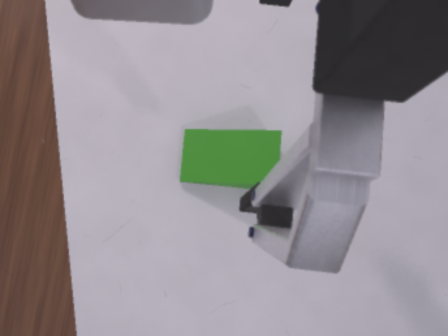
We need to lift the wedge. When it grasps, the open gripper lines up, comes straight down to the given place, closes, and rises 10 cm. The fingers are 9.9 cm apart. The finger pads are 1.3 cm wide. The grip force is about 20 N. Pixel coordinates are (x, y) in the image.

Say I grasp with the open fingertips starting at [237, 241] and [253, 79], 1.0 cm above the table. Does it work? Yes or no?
Yes
